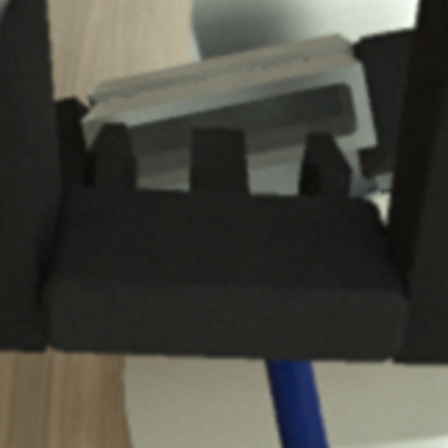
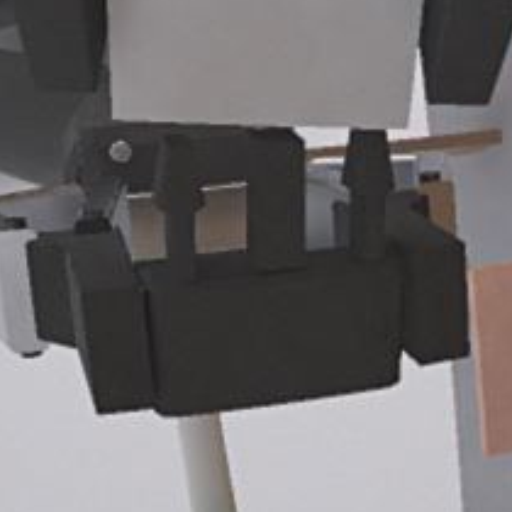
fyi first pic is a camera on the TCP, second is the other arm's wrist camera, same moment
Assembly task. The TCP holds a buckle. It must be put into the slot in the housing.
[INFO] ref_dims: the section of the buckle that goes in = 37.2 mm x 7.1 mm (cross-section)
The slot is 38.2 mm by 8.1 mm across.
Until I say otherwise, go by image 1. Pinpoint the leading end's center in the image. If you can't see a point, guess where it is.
(216, 148)
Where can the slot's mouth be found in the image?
(229, 132)
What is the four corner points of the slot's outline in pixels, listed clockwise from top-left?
(99, 132), (349, 80), (359, 133), (111, 184)
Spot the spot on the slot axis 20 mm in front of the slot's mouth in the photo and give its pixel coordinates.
(231, 155)
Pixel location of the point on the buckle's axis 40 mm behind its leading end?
(224, 305)
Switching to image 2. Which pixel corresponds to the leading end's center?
(275, 133)
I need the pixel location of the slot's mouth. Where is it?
(261, 103)
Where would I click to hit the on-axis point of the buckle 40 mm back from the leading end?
(275, 369)
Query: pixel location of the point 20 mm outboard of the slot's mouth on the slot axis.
(257, 211)
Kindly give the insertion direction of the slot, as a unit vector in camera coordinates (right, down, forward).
[0.03, -0.91, -0.41]
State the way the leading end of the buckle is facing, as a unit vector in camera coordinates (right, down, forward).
[0.00, -0.99, -0.12]
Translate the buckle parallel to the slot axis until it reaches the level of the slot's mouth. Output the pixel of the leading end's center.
(276, 108)
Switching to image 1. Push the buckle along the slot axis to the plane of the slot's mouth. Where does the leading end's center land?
(216, 144)
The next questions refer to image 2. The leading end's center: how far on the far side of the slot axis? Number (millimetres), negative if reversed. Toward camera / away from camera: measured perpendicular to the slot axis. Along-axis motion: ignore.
-1.3
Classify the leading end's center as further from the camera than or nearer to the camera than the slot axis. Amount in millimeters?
Nearer, 1.3 mm
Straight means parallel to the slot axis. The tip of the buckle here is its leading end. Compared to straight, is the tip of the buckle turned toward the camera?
No
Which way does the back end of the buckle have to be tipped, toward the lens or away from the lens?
Away from the lens
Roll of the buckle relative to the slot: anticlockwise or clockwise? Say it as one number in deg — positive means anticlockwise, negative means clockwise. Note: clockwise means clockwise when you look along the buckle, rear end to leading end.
-15
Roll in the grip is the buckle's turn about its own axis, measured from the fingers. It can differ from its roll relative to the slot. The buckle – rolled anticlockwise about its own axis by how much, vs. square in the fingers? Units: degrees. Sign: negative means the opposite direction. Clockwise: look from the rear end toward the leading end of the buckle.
-2
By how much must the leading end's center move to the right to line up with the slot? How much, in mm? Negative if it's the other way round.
-2.3
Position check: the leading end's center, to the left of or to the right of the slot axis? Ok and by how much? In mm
Right, 2.3 mm
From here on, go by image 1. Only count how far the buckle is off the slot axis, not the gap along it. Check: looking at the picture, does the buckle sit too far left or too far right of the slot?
Too far left
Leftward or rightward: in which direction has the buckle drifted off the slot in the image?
Leftward
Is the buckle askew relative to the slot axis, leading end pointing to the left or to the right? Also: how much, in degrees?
Left, 1 degree
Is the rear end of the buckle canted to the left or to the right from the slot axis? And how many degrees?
Right, 1 degree
